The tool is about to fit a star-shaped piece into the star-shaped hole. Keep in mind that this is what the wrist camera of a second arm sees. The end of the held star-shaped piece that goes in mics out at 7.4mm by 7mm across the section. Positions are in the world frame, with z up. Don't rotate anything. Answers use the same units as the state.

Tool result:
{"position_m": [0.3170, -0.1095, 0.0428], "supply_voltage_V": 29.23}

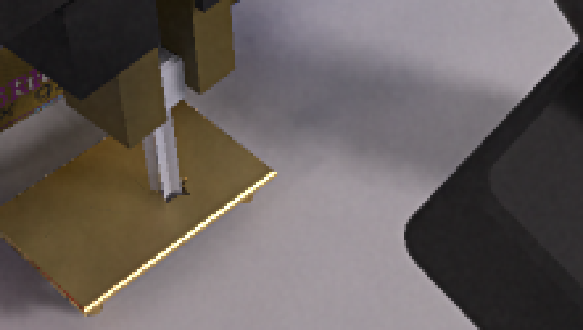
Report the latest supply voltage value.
29.23 V

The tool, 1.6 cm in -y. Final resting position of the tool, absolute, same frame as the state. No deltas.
[0.3170, -0.1255, 0.0428]
